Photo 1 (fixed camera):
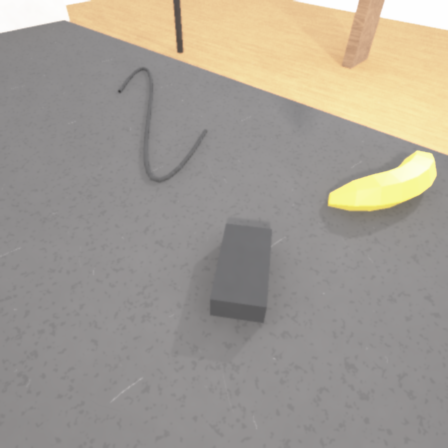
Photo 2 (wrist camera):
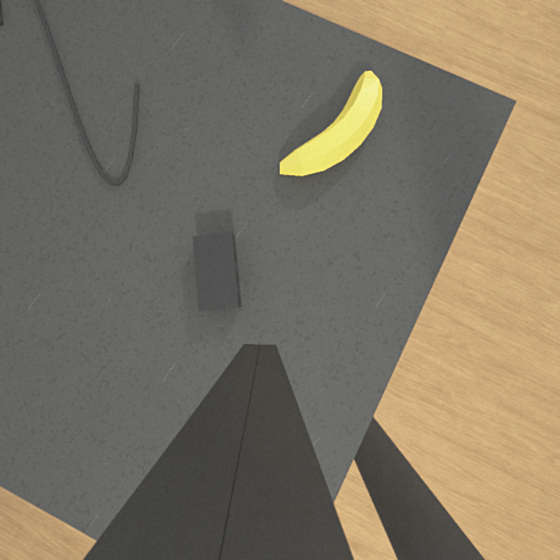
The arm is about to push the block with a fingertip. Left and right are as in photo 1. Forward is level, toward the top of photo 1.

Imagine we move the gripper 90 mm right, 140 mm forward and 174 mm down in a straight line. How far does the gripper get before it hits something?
About 224 mm
